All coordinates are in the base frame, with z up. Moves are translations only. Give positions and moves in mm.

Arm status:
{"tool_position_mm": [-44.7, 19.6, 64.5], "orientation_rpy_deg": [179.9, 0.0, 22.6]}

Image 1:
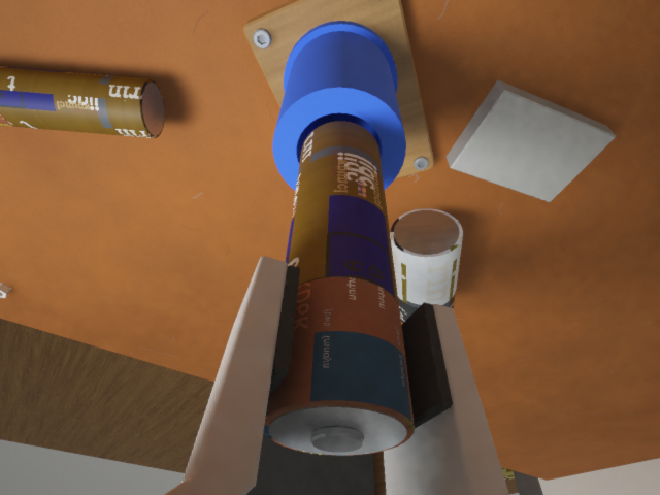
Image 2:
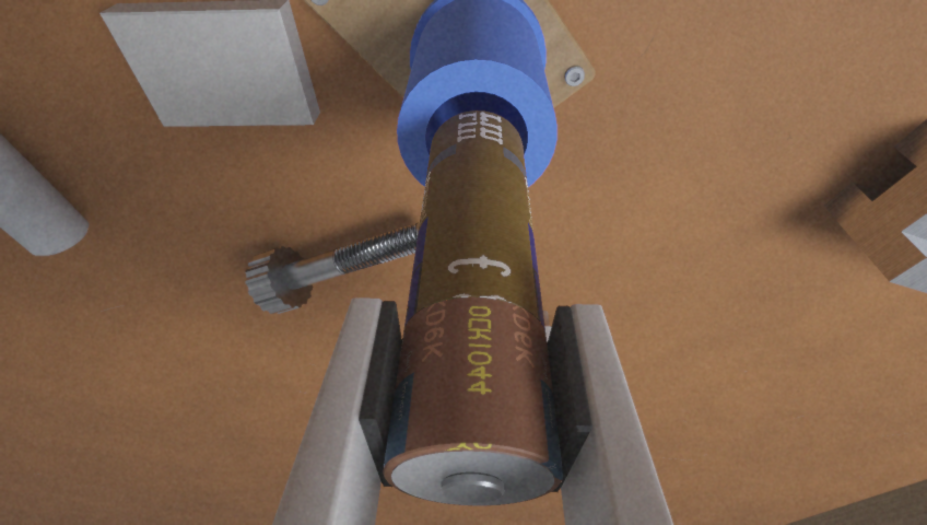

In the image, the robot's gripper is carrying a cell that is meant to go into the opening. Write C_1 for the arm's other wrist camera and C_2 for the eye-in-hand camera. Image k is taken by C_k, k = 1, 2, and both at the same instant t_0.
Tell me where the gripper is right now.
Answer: [-44.7, 19.6, 64.5]
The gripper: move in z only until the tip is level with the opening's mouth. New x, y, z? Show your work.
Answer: Now at [-44.7, 19.6, 64.5]
Move by [0.0, 0.0, -3.2]
x: -44.7 + 0.0 = -44.7
y: 19.6 + 0.0 = 19.6
z: 64.5 - 3.2 = 61.3
So: [-44.7, 19.6, 61.3]
